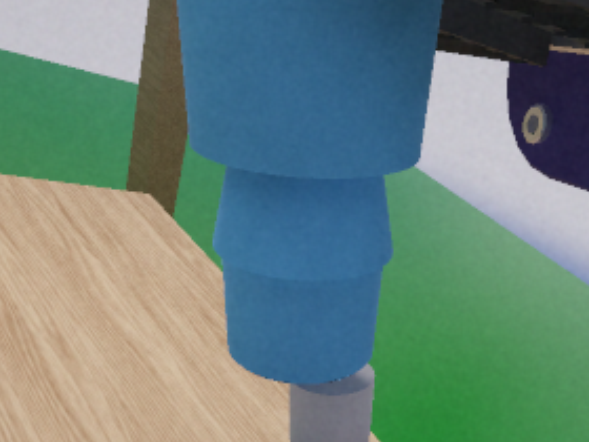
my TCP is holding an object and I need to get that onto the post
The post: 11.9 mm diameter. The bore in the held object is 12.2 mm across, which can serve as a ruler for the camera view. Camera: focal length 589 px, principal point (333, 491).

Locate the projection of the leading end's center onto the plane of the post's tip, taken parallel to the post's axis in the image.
(300, 380)
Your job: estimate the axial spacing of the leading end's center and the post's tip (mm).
5
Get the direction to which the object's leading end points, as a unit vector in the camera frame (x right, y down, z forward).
[-0.06, 0.74, 0.67]
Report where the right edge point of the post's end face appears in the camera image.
(374, 373)
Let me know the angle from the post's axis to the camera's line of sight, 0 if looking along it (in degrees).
61
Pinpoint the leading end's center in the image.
(300, 346)
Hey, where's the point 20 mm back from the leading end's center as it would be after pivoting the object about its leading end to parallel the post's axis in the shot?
(300, 174)
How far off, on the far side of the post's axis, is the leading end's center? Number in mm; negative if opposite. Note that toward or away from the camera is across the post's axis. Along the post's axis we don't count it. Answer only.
-2
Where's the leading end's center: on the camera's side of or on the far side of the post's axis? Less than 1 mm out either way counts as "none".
Camera's side
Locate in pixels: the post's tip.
(331, 373)
